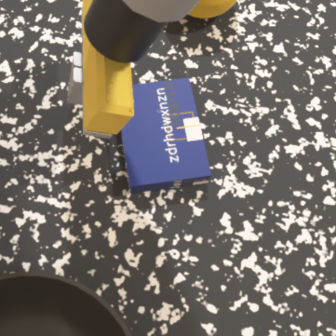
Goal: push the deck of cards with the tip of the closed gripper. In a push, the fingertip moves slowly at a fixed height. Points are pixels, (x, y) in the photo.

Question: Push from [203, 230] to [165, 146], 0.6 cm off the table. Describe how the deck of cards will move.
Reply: It slides along with almost no turn.
